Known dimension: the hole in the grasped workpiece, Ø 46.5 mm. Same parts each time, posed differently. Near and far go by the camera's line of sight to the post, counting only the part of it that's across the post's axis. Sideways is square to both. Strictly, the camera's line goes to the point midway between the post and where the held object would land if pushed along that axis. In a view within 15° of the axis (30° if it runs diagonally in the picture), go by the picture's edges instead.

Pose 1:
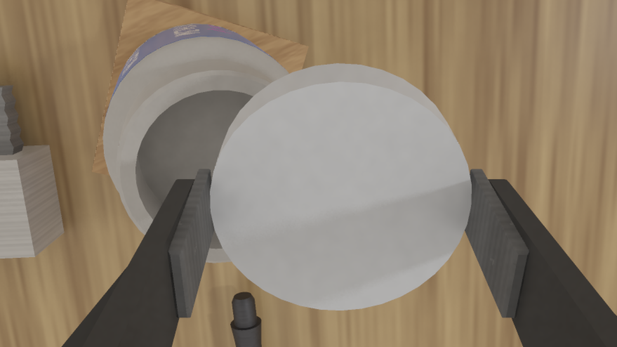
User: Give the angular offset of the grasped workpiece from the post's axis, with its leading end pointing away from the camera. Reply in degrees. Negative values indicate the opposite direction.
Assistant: -1
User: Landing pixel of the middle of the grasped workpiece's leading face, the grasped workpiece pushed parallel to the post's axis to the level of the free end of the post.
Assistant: (316, 156)
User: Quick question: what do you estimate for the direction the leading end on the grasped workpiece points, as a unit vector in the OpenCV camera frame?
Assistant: [0.00, -0.47, 0.88]

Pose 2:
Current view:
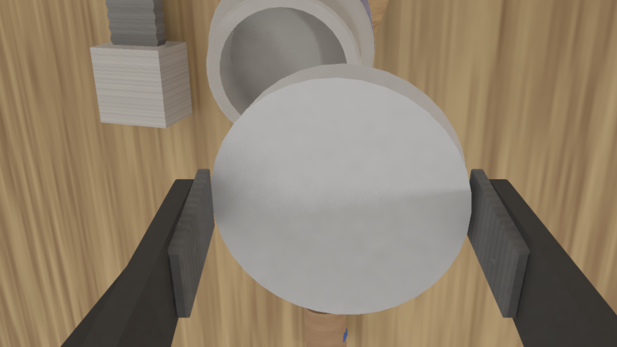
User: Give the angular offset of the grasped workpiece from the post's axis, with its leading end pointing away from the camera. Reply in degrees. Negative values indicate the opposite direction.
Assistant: 2
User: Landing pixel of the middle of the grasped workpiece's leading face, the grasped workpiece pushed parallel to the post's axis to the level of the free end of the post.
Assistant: (346, 90)
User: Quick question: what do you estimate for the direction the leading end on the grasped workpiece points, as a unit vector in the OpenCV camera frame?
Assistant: [0.16, -0.41, 0.90]

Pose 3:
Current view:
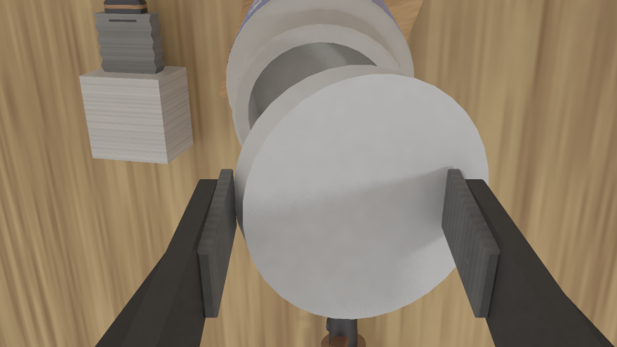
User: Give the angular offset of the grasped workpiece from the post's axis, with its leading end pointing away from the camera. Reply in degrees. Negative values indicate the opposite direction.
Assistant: 6
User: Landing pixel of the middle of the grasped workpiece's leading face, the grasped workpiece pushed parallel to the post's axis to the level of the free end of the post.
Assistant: (343, 122)
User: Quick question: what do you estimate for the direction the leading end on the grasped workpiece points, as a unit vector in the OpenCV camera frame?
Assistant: [-0.26, -0.33, 0.91]

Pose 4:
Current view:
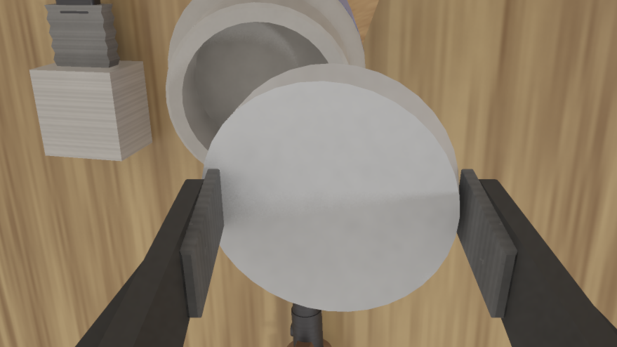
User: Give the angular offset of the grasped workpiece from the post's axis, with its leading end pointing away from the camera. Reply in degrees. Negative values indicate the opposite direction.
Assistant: -2
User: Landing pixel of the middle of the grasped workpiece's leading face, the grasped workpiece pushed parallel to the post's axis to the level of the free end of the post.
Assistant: (331, 131)
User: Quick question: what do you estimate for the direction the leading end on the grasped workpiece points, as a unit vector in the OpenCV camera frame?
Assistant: [0.19, -0.46, 0.87]

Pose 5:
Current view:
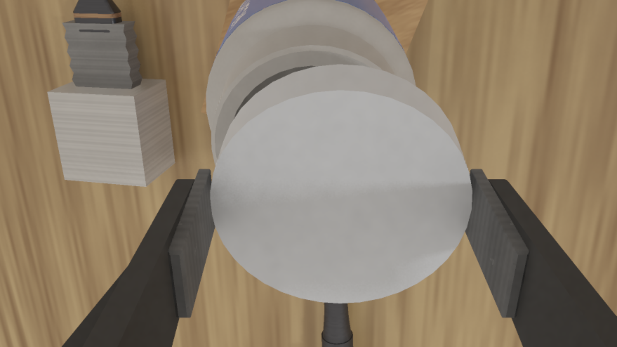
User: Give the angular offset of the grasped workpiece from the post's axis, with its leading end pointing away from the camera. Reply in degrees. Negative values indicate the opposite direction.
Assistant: -5
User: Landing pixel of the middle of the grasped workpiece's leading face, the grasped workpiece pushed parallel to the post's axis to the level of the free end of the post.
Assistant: (336, 149)
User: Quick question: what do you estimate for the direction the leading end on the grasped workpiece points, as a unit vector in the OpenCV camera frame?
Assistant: [0.04, -0.56, 0.83]

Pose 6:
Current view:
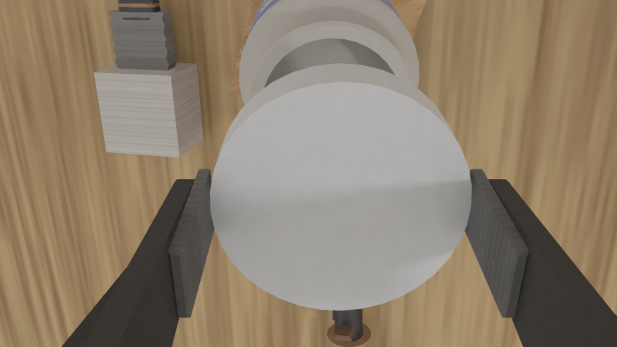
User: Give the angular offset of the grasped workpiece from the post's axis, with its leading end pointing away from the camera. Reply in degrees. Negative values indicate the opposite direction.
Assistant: 0
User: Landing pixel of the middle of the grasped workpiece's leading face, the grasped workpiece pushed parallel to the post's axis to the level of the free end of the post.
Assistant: (331, 108)
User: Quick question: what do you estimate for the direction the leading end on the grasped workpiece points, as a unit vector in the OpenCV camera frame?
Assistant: [0.00, -0.47, 0.88]

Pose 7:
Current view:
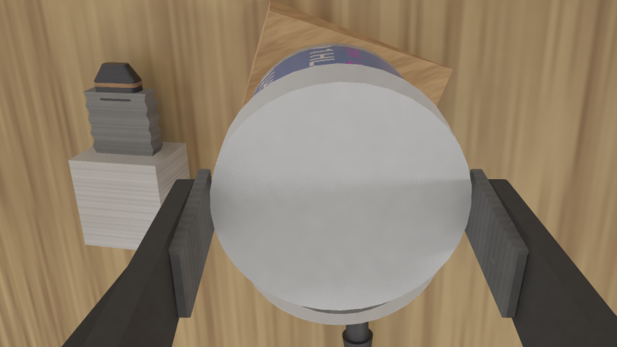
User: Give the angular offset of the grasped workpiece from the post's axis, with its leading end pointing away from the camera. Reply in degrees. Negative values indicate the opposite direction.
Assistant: 0
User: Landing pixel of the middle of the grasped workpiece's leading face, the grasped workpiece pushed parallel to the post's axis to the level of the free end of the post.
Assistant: (337, 178)
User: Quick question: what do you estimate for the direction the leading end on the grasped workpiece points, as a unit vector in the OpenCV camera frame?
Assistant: [0.00, -0.47, 0.88]
